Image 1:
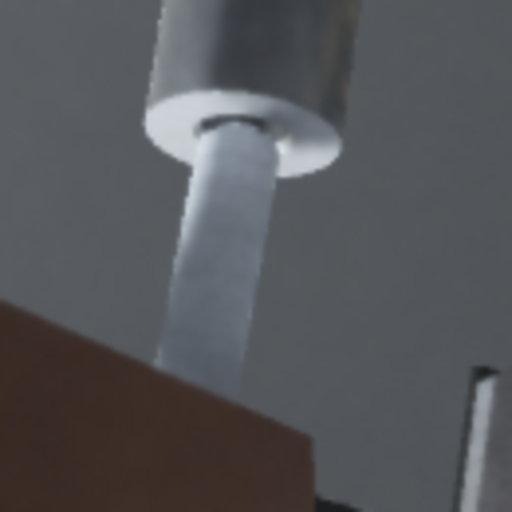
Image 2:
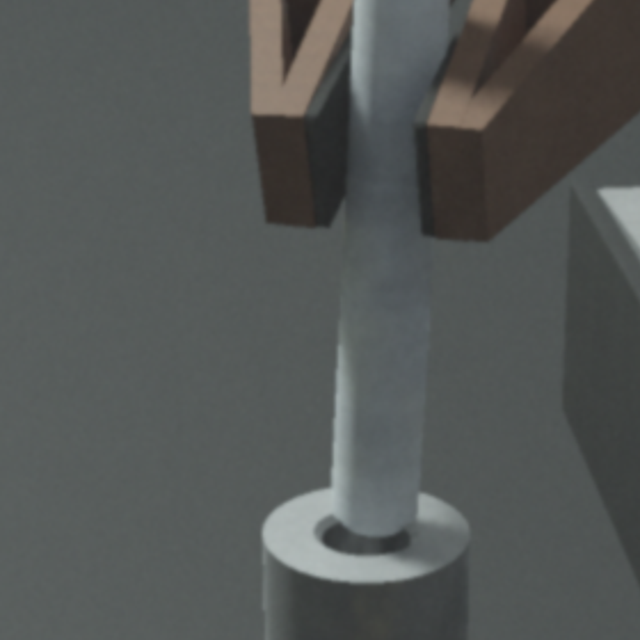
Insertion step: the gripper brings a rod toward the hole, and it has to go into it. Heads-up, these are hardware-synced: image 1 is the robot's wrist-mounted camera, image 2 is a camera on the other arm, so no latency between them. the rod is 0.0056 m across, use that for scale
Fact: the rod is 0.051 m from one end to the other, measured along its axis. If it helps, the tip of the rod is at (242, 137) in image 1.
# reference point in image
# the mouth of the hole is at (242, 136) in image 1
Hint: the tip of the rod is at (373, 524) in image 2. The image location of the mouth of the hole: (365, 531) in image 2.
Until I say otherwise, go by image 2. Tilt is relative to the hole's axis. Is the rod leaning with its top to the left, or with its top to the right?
Top to the right
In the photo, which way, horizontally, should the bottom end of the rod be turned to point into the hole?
Right
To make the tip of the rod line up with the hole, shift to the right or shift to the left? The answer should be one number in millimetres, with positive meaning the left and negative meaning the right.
0.5
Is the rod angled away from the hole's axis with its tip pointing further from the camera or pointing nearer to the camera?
Nearer
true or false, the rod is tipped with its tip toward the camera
true
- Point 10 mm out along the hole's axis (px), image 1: (221, 275)
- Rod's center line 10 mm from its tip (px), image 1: (216, 270)
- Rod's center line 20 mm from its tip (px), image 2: (389, 227)
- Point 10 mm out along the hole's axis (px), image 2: (365, 391)
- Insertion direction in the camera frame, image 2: [0.04, 0.91, 0.41]
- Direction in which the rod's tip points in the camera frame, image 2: [-0.01, 0.94, 0.35]
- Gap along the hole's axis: 0.3 mm
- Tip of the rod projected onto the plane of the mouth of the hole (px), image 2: (373, 529)
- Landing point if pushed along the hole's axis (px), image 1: (242, 132)
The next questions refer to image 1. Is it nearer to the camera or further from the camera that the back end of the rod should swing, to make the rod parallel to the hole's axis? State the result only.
Further
